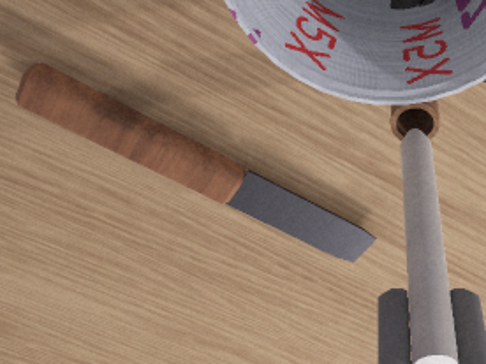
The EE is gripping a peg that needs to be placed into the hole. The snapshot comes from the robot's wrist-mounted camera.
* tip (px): [414, 135]
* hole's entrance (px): [415, 124]
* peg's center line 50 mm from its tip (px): [427, 272]
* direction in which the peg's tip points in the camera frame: [-0.01, -0.65, 0.76]
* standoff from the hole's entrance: 0 mm
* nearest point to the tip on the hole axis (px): [415, 124]
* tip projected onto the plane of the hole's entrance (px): [414, 134]

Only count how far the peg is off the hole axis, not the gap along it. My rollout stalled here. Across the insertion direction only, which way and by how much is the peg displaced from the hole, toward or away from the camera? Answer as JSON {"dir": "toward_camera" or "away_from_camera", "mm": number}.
{"dir": "away_from_camera", "mm": 3}

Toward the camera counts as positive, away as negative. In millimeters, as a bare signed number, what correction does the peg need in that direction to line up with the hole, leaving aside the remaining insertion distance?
3

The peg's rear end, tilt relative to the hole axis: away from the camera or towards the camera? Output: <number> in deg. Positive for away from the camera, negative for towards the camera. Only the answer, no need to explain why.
+2.1

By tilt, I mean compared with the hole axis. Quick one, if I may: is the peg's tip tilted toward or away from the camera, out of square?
Toward

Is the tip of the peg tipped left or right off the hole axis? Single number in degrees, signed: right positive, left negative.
-1.8

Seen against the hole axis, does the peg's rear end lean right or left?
right
